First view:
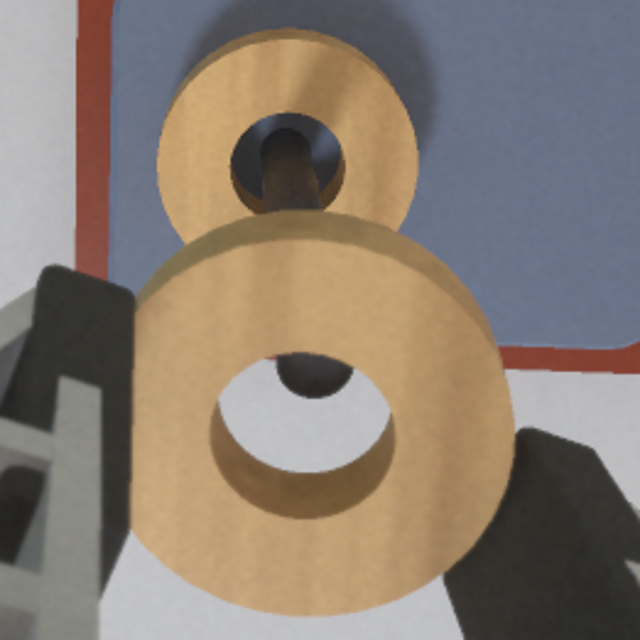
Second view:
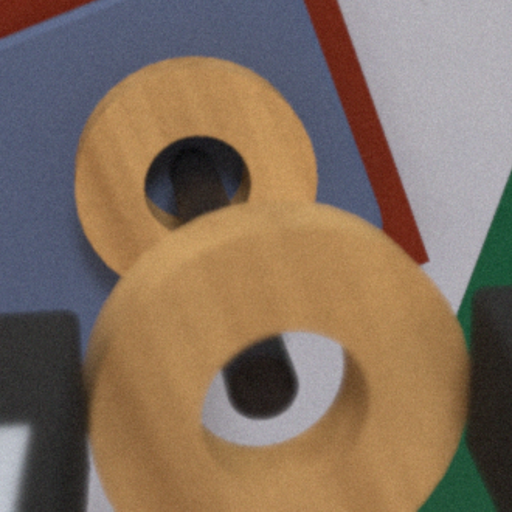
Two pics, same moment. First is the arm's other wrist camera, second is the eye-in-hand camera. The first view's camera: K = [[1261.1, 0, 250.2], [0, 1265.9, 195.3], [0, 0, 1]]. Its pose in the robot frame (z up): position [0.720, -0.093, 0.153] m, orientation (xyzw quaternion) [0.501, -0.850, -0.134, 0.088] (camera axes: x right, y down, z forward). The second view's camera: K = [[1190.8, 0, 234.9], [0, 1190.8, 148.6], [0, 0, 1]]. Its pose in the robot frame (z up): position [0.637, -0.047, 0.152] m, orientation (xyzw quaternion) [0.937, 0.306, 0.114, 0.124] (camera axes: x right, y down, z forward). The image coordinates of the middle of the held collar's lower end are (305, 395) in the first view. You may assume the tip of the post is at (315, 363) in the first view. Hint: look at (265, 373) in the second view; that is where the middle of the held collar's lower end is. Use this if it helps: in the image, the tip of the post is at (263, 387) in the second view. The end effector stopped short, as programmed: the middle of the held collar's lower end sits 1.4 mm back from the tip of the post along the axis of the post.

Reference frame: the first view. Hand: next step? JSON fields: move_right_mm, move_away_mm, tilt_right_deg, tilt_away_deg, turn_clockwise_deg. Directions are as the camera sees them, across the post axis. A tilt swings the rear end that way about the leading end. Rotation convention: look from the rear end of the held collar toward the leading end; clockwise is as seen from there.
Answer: {"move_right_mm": 1.1, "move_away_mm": -1.9, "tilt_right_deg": 5, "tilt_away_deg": 1, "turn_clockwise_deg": 0}
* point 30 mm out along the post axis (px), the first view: (349, 605)
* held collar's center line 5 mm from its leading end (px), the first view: (302, 426)
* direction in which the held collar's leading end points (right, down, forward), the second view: [-0.22, -0.27, 0.94]
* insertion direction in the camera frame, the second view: [-0.14, -0.30, 0.94]
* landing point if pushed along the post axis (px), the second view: (262, 364)
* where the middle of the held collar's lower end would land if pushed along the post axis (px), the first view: (304, 386)
